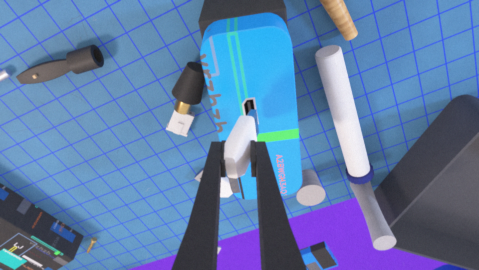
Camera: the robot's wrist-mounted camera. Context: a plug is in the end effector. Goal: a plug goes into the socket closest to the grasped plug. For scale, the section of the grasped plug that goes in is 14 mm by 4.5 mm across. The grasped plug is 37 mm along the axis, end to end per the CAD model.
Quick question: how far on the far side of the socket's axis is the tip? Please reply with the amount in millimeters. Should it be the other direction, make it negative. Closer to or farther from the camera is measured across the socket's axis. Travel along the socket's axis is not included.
1

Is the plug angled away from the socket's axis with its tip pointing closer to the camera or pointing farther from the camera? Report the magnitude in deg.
2° closer

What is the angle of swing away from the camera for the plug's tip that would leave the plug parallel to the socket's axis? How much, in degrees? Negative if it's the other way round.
2

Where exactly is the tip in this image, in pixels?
(253, 120)

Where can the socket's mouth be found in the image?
(250, 111)

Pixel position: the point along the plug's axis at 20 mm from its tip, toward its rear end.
(242, 144)

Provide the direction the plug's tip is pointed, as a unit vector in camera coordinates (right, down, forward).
[0.30, -0.59, 0.75]

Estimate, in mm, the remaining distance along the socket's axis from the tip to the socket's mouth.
7 mm

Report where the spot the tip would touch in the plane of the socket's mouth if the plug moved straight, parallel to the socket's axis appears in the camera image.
(253, 113)
